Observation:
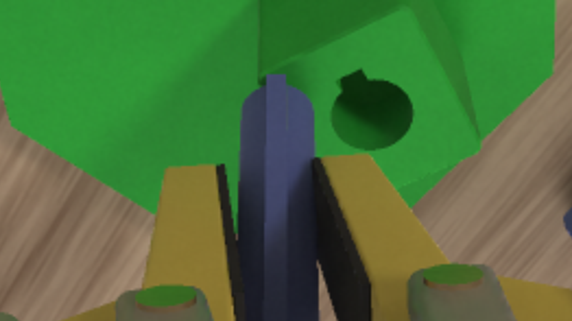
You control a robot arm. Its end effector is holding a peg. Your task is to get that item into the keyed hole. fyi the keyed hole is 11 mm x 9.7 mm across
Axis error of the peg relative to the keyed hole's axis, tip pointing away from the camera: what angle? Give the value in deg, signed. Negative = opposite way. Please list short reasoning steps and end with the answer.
If it were straight, the peg would be seen about 32° from end-on
It's seen about 37° from end-on
Its back end leans 37 - 32 = 5° away from the camera, so its tip points towards the camera
So: -5

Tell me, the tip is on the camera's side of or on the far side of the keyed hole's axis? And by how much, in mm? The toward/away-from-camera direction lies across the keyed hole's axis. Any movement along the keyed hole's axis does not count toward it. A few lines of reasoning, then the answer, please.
Tip at [277, 111], keyed hole at [371, 115]
Gap along the axis ≈ 0.5 mm
Pushed straight in, it lands at [277, 109]
Its miss has a component of 13.2 px towards the camera
Scale that way ≈ 7.4 px/mm
Offset = 13.2 / 7.4 = 1.8 mm
So: 1.8 mm to the camera's side

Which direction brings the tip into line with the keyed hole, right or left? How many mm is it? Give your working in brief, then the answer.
Tip at [277, 111], keyed hole at [371, 115]
Gap along the axis ≈ 0.5 mm
Pushed straight in, it lands at [277, 109]
Its miss has a component of 93.9 px left
Scale that way ≈ 8.6 px/mm
Offset = 93.9 / 8.6 = 10.9 mm
So: 10.9 mm right

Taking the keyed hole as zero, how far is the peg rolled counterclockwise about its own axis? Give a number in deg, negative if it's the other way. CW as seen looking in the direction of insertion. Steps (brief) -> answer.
Across its tip, its midline runs from [245, 111] to [309, 111]
Matched to the keyed hole, that would run from [249, 123] to [305, 99]
So it's rolled about 28° clockwise
So: -28
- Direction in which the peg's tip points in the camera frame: [0.00, -0.73, 0.69]
